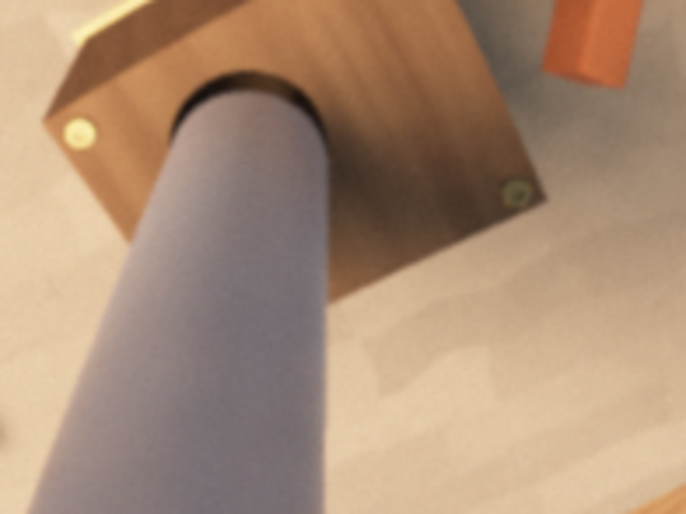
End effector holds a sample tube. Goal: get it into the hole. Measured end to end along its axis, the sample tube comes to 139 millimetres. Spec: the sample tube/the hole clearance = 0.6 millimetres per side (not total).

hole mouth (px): (248, 144)
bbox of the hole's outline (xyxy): [169, 70, 326, 215]
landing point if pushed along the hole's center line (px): (247, 153)

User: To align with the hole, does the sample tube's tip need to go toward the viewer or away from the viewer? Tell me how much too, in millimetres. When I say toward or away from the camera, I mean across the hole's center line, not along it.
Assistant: toward, 1.7 mm

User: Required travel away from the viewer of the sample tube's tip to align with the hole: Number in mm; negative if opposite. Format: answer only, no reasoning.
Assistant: -1.7
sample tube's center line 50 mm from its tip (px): (225, 280)
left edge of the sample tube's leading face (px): (179, 167)
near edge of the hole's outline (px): (241, 70)
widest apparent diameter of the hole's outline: 158 px
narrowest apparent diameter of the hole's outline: 145 px
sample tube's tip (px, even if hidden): (248, 164)

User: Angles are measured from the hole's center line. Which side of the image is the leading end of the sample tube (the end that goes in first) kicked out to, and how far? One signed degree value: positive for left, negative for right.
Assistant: -5°
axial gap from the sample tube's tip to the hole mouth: 6.1 mm
